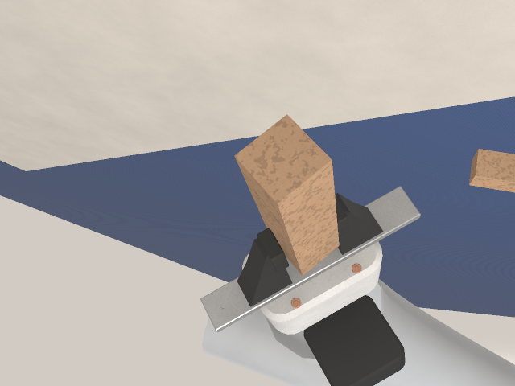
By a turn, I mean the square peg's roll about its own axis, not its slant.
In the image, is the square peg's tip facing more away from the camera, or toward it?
Toward
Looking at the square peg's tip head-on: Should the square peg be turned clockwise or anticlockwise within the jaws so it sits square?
Clockwise
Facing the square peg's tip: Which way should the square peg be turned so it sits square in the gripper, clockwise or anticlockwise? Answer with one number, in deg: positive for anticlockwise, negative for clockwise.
-10
